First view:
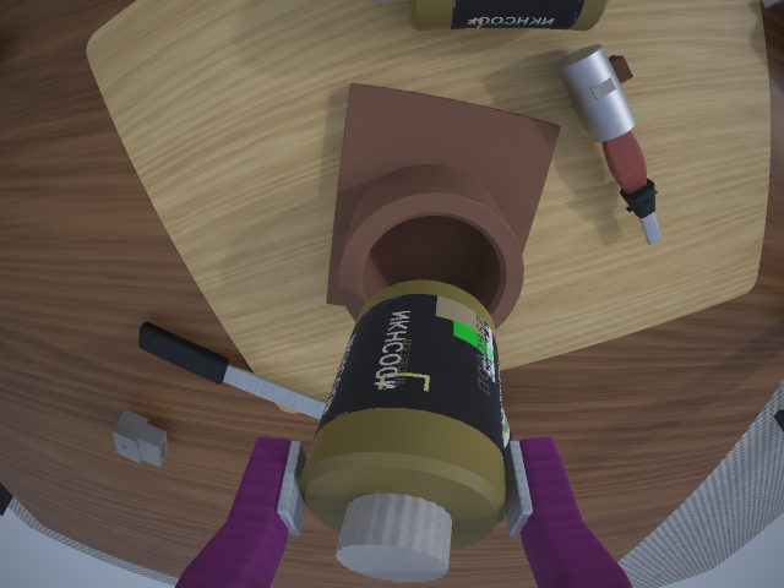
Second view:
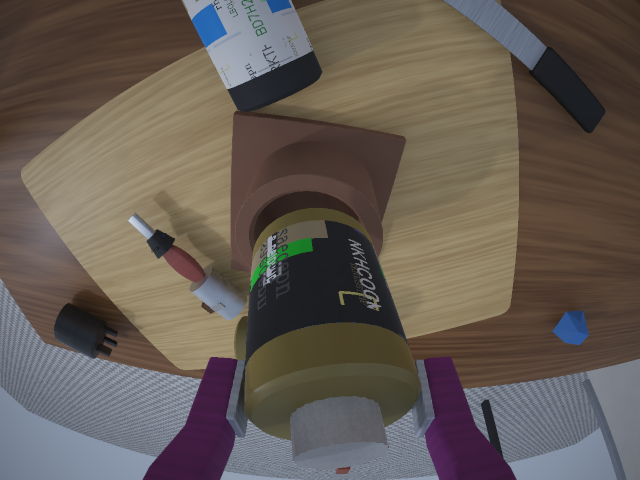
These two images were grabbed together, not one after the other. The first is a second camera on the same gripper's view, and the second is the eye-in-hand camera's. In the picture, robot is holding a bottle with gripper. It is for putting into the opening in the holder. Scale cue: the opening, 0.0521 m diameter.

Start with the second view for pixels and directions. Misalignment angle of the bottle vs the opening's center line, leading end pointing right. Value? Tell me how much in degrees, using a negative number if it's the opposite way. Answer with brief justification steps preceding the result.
Leading end at x=313, y=256
50 mm back along its center line: x=328, y=364
If it were straight, that would be at x=306, y=365
The difference has a component of 21.2 px right
At about 3.42 px/mm, that's 21.2 / 3.42 = 6.2 mm
Its rear end leans asin(6.2 / 50) = 7° that way, so its leading end points left
So: -7
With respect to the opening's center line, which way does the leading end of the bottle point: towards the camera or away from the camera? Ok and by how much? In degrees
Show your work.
If it were straight, the bottle would be seen about 40° from end-on
It's seen about 40° from end-on
Its rear end leans 40 - 40 = 0°
So: 0°
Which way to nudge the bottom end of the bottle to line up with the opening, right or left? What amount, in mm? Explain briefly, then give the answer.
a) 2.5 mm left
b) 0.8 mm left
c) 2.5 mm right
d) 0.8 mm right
Leading end at x=313, y=256, opening at x=308, y=242
Gap along the axis ≈ 21.0 mm
Pushed straight in, it lands at x=314, y=226
Its miss has a component of 5.4 px right
Scale that way ≈ 2.19 px/mm
Offset = 5.4 / 2.19 = 2.5 mm
So: a
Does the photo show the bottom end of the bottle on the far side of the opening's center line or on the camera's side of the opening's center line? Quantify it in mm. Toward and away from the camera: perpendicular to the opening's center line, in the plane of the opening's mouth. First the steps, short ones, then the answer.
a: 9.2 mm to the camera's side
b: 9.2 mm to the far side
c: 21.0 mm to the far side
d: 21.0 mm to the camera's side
The second view: leading end at x=313, y=256, opening at x=308, y=242
The first view: leading end at x=425, y=337, opening at x=432, y=283
Let g be the gap along the axis, d the offset away from the second view's camera, and s the offset to the right in the second view
s ≈ 2.5 mm
In the second view it looks 5.5 mm out along the axis: 0.61 g + 0.79 d - 0.01 s = 5.5
In the first view it looks 18.1 mm out along the axis: 0.52 g - 0.83 d - 0.2 s = 18.1
Solving: g = 21.0 mm, d = -9.2 mm
So: a
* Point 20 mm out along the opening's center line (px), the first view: x=436, y=314
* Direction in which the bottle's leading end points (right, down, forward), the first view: [0.15, -0.54, 0.83]
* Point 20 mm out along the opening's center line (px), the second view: x=305, y=271
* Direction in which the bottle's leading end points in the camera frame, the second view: [-0.10, -0.60, 0.80]
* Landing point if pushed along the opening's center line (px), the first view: x=423, y=303
